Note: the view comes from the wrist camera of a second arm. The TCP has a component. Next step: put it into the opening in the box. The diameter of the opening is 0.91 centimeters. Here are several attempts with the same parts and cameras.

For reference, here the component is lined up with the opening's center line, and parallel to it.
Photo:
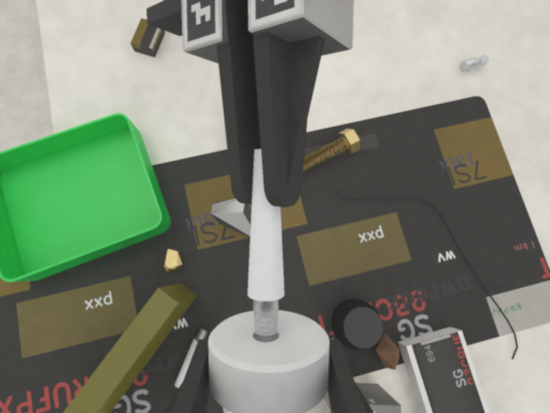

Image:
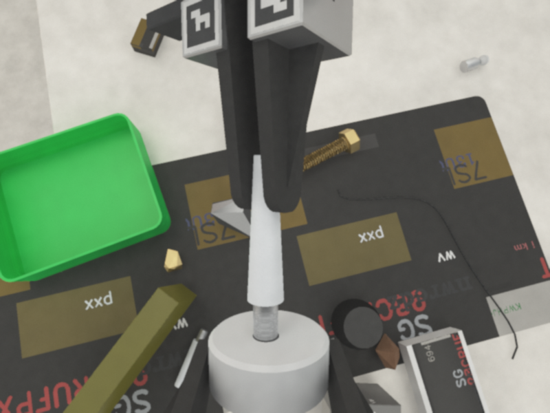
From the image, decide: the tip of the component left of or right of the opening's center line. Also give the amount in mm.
0 mm
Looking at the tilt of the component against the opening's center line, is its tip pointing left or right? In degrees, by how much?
0 degrees
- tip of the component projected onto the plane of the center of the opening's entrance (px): (265, 335)

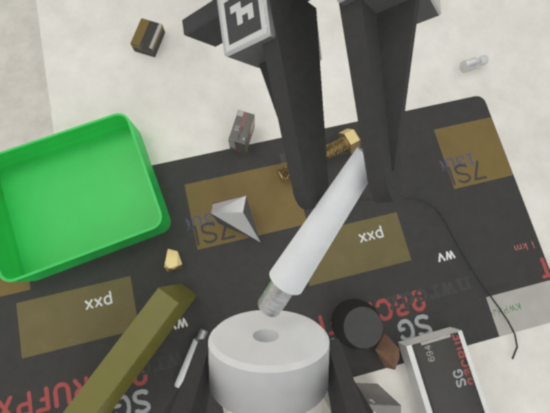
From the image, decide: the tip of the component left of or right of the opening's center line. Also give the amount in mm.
1 mm right
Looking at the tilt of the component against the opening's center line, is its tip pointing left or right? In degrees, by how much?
27 degrees left
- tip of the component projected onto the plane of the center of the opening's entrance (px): (268, 333)

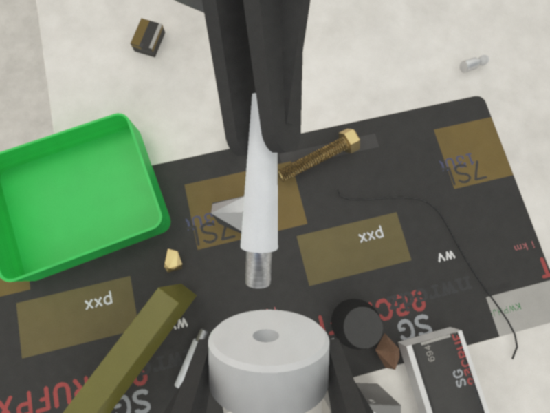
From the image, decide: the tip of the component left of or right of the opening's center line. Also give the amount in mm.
3 mm left
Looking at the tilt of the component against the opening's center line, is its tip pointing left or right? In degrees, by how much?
2 degrees left
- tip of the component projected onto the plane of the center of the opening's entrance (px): (258, 335)

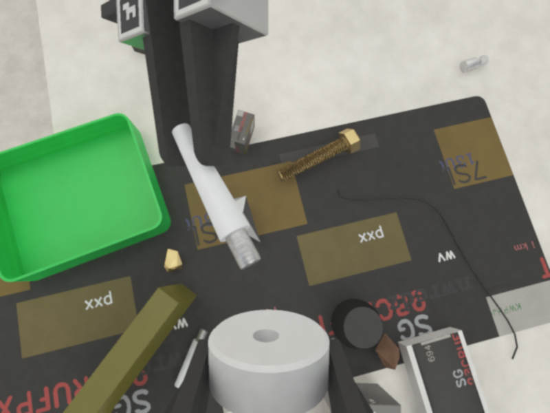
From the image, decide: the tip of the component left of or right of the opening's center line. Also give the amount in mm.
5 mm left
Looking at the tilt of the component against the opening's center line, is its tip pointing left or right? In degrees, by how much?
28 degrees right
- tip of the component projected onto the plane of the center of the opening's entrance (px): (251, 322)

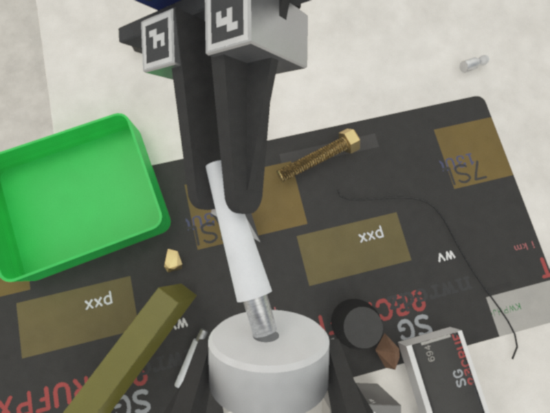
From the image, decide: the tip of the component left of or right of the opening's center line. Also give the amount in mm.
0 mm
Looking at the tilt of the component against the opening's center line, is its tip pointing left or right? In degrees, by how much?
17 degrees right
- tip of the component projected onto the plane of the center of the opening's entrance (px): (265, 337)

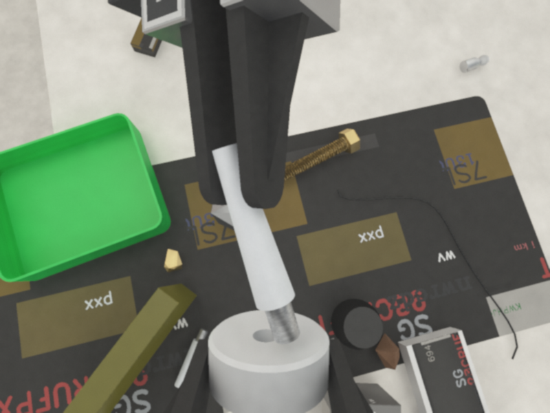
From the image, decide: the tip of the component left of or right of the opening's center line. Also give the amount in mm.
7 mm right
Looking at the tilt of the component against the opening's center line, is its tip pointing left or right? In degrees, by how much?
17 degrees right
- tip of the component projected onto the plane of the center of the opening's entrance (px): (287, 351)
